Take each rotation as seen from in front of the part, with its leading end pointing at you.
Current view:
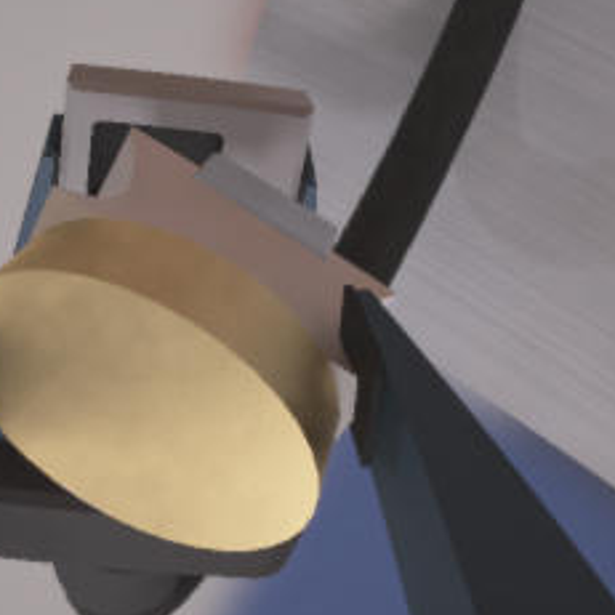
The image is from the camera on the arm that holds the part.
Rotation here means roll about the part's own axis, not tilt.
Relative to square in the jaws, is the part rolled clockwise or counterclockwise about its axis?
counterclockwise
